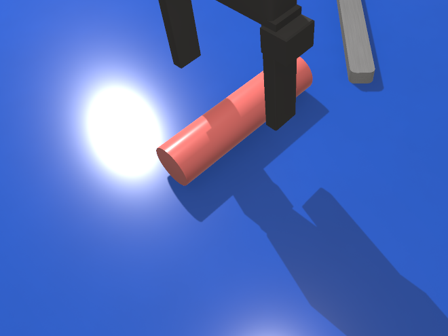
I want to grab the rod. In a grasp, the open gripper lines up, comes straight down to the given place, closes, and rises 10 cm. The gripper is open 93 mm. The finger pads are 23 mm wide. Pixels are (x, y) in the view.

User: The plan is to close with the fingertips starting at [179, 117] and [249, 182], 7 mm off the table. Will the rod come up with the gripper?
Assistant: Yes.
